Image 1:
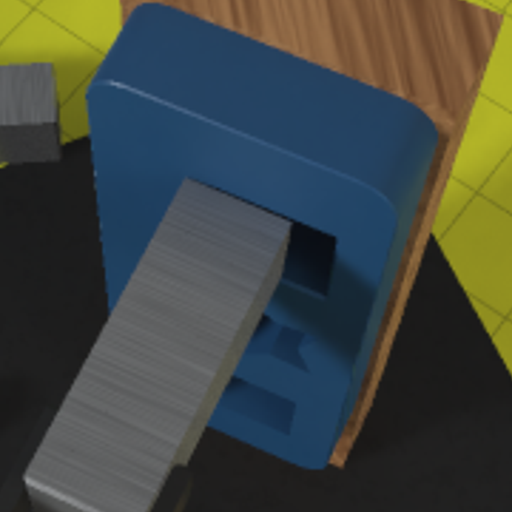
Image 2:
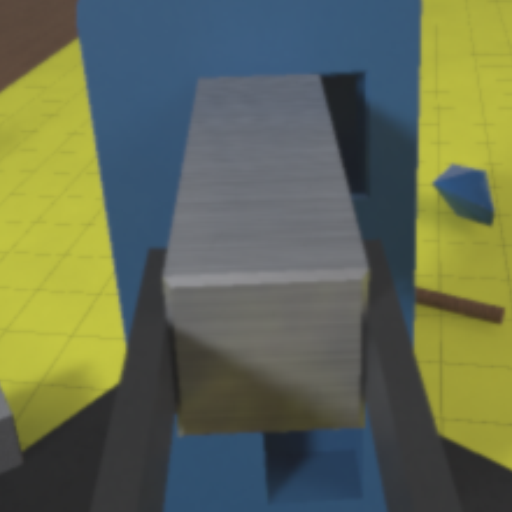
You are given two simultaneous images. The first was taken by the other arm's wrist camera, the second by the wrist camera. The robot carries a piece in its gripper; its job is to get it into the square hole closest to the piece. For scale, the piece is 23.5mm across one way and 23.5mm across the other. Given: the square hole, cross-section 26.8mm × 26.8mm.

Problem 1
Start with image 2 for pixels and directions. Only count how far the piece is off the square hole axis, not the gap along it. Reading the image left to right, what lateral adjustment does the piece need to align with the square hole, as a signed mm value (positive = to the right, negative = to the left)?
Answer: +7.8 mm
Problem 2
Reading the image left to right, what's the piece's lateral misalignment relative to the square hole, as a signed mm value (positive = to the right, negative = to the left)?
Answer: -7.8 mm
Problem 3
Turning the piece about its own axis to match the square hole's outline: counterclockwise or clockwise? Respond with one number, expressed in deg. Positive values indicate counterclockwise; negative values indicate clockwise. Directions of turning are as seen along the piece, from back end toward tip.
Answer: 1.3
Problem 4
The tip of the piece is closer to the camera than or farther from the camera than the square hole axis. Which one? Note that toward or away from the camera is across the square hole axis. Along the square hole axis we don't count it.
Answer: Closer
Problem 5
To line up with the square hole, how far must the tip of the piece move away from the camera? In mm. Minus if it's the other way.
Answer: 3.3
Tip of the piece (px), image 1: (236, 224)
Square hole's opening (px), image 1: (270, 245)
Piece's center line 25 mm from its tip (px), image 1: (185, 323)
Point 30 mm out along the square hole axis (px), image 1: (210, 364)
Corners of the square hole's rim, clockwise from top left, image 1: (214, 188), (336, 239), (323, 298), (211, 251)
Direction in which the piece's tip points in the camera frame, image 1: [0.43, -0.85, 0.30]
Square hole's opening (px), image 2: (300, 140)
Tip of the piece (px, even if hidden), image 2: (260, 129)
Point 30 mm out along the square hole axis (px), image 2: (311, 210)
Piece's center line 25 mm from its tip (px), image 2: (262, 185)
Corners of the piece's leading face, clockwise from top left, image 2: (203, 80), (314, 76), (315, 176), (210, 180)
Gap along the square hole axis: 0.1 mm
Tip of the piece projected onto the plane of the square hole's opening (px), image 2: (260, 129)
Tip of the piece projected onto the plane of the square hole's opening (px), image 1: (236, 224)
